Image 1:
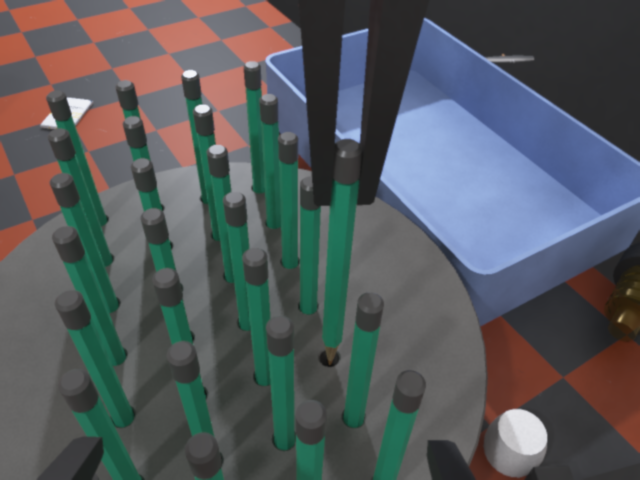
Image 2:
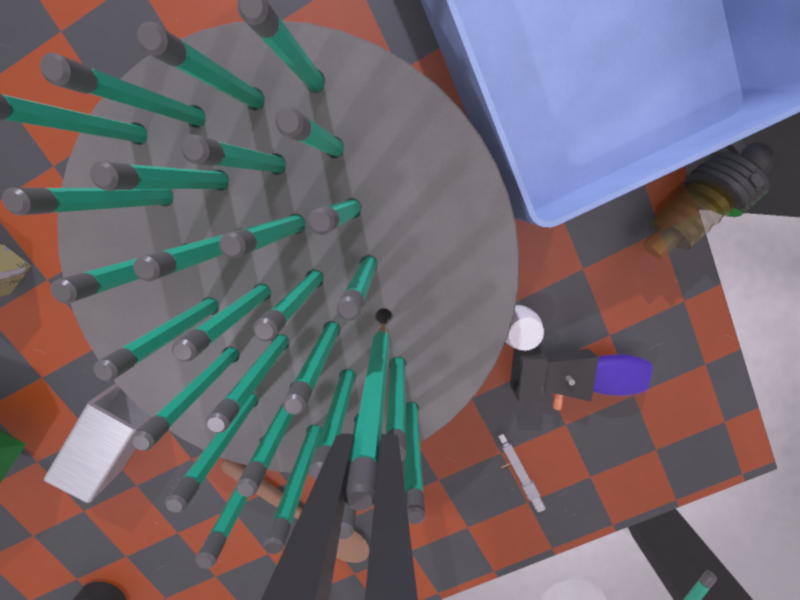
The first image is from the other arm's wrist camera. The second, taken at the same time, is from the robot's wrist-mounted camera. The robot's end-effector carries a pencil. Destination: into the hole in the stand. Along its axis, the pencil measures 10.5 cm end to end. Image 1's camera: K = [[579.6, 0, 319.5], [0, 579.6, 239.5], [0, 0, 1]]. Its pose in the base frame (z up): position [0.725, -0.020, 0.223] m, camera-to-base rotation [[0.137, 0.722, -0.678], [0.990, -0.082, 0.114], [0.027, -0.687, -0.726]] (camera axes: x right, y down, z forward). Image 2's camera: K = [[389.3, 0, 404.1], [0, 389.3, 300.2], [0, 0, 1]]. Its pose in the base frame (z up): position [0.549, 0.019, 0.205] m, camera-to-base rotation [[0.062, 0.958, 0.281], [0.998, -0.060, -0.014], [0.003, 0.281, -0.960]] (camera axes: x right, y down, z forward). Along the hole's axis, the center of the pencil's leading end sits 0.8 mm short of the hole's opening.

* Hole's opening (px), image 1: (329, 357)
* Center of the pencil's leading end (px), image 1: (330, 364)
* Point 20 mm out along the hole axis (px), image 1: (331, 327)
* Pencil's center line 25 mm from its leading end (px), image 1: (333, 327)
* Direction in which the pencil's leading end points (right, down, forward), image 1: [-0.03, 0.67, 0.74]
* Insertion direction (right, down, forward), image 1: [-0.03, 0.69, 0.73]
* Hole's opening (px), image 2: (383, 316)
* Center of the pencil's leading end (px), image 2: (383, 323)
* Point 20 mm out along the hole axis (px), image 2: (381, 331)
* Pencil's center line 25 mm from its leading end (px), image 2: (380, 345)
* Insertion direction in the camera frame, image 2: [0.00, -0.28, 0.96]
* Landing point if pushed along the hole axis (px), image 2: (383, 323)
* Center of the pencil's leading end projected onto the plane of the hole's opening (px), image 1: (329, 365)
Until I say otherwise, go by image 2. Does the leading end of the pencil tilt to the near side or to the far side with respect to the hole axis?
Near side
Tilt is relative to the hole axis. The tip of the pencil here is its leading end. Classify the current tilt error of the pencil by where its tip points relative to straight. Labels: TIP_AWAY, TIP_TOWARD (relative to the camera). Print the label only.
TIP_TOWARD
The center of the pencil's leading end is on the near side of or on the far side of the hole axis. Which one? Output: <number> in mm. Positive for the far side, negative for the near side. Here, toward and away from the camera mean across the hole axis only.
3.4
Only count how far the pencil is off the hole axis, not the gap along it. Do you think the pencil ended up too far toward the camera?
No
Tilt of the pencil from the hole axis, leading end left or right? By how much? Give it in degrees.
0°
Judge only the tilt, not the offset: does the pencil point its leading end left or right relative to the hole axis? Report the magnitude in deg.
0°
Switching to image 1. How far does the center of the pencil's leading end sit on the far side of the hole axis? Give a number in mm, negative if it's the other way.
-3.4
